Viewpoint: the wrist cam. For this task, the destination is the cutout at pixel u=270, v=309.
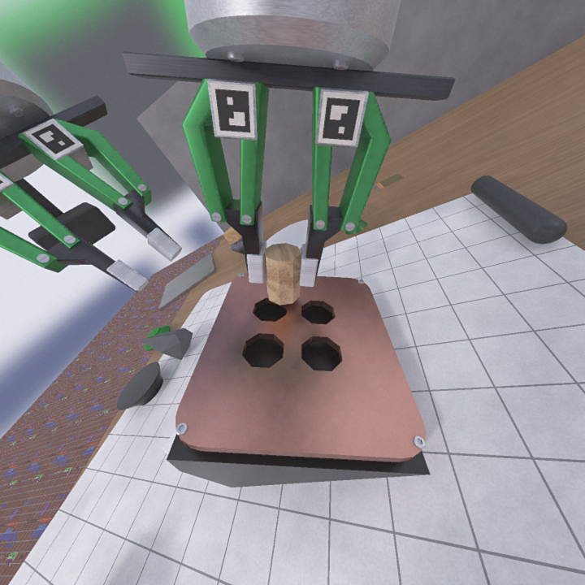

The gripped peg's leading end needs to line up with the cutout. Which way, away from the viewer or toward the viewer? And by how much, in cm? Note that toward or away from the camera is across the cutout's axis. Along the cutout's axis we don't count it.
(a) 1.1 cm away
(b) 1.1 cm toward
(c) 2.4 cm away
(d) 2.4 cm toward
b
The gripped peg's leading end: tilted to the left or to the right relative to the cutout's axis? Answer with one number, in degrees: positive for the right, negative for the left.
2
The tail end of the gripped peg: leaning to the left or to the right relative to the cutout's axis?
left
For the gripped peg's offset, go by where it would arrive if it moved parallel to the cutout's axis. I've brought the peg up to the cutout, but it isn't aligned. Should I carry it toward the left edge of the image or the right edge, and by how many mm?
The left edge, 9 mm
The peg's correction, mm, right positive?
-9 mm
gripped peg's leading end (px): (283, 293)
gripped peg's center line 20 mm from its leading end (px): (282, 269)
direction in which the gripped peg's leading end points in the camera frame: [-0.01, 0.78, 0.63]
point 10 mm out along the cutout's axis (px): (269, 297)
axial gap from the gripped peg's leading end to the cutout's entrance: 0.4 cm
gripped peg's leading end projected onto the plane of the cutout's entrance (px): (283, 298)
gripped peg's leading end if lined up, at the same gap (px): (270, 304)
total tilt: 2°
